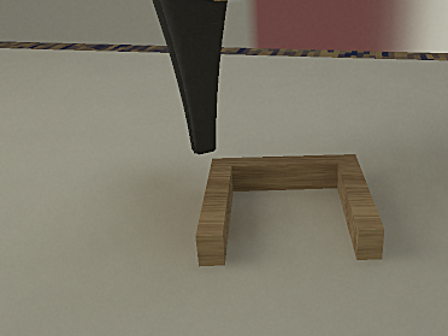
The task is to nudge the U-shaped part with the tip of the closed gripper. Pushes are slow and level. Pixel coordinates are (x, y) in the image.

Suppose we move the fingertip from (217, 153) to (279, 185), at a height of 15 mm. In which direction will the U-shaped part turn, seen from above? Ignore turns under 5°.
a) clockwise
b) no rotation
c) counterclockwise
c
